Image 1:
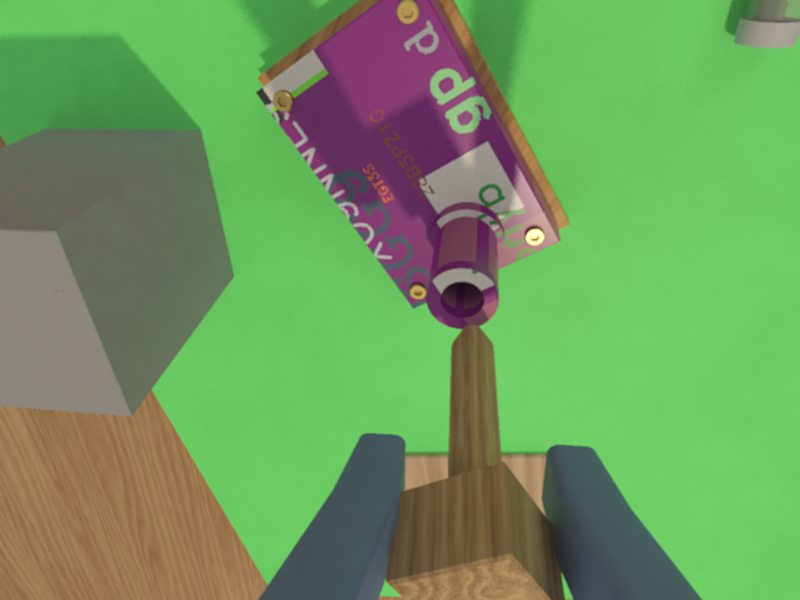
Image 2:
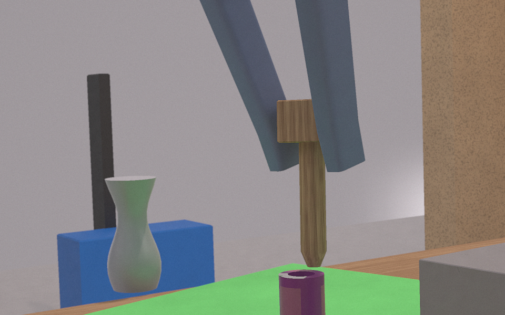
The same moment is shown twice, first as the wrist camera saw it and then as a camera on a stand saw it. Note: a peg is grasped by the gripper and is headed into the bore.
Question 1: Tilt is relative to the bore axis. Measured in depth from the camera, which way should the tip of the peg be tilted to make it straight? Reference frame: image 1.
Away from the camera

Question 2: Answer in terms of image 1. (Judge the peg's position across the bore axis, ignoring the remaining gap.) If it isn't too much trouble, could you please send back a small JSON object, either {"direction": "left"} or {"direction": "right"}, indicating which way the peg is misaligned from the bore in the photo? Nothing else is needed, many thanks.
{"direction": "right"}

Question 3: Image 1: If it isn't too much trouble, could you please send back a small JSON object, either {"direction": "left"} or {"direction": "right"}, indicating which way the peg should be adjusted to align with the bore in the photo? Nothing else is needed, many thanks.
{"direction": "left"}

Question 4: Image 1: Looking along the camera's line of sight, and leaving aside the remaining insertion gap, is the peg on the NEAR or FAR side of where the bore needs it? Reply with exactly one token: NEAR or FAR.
FAR

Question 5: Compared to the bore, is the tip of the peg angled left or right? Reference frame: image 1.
Left.
